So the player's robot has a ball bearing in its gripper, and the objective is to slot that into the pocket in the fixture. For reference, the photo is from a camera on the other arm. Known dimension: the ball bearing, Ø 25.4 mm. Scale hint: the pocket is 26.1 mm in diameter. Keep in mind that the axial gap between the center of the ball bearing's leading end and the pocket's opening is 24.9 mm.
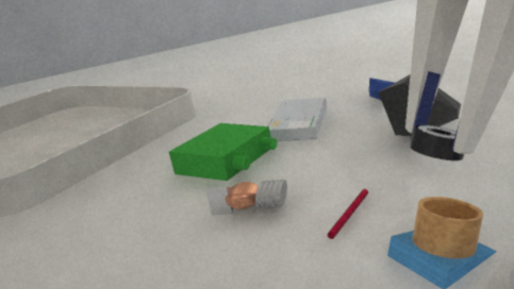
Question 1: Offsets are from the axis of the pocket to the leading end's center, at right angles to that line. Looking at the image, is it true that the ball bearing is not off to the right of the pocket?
Yes
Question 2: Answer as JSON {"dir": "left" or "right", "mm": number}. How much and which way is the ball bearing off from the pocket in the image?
{"dir": "left", "mm": 10.9}
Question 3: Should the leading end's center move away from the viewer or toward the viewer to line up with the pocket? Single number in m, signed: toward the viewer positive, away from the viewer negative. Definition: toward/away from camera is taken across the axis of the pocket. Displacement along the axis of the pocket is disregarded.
0.0021
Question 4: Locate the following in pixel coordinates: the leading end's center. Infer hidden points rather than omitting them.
(436, 152)
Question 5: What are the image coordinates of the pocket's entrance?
(450, 207)
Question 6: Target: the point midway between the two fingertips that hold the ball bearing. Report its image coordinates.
(436, 142)
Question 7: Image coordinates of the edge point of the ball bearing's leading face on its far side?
(438, 146)
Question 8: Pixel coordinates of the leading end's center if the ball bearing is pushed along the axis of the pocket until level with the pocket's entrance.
(428, 202)
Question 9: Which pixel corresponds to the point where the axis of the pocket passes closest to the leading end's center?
(459, 157)
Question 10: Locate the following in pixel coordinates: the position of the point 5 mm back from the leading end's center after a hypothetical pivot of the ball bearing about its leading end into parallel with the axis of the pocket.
(438, 141)
